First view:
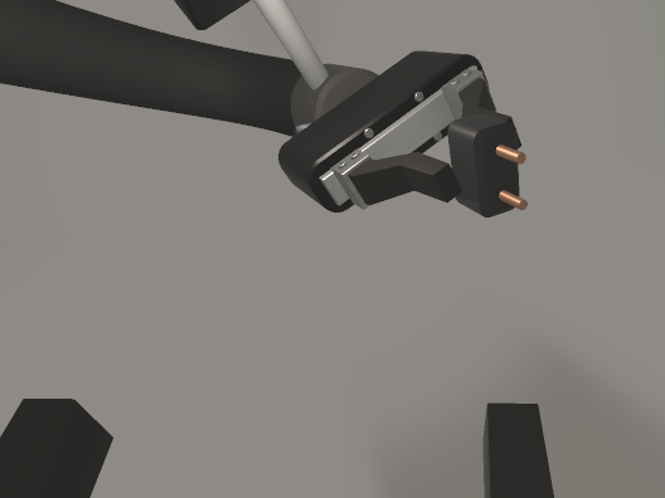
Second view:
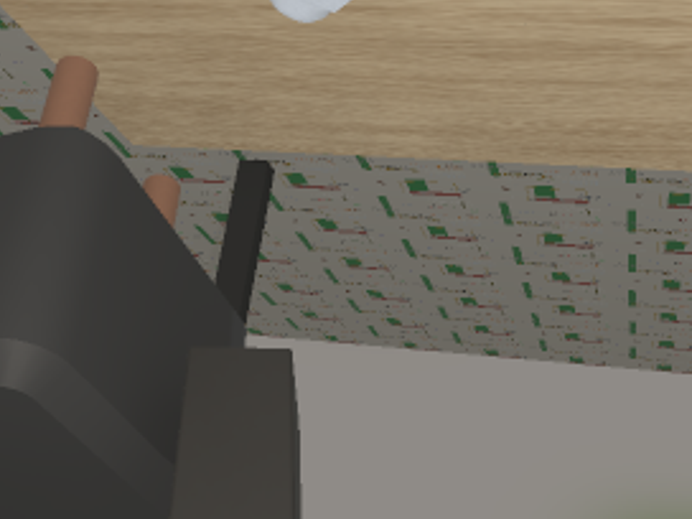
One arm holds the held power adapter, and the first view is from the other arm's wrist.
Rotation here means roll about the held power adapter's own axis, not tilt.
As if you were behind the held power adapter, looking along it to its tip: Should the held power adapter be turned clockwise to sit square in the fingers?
Yes

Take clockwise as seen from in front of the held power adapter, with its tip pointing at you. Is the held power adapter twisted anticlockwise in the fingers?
No

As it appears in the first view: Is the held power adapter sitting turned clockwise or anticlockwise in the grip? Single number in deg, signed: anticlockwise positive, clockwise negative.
-19.2
